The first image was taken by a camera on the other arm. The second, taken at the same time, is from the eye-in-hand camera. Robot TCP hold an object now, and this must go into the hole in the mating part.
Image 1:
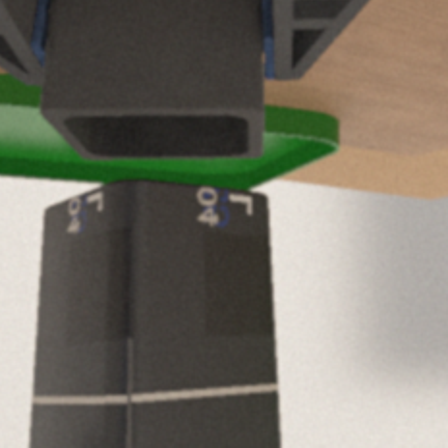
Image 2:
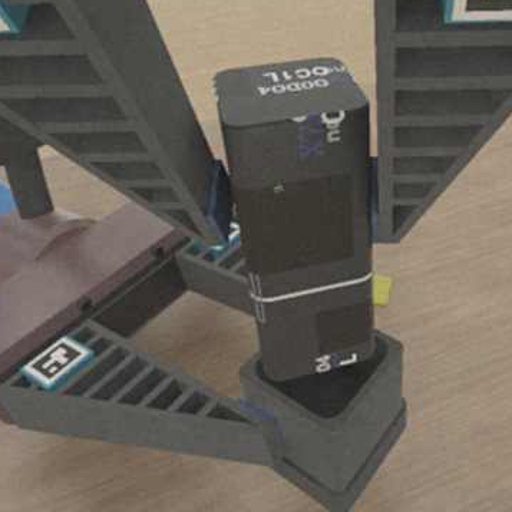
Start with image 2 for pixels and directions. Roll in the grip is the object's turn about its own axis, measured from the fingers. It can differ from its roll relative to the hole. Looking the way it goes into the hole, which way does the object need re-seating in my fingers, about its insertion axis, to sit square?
Clockwise
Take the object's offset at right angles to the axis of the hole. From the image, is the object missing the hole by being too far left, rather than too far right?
Yes
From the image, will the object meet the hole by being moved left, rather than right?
No
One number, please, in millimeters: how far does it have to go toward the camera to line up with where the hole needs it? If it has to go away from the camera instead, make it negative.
+1.1 mm
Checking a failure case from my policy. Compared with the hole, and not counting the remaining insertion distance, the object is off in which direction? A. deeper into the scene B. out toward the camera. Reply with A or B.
A
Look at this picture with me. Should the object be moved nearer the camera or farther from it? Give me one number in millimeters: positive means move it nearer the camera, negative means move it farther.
+1.1 mm
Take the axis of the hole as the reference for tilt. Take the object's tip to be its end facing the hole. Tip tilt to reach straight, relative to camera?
2° away from the camera.
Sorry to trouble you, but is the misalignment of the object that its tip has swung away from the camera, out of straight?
No
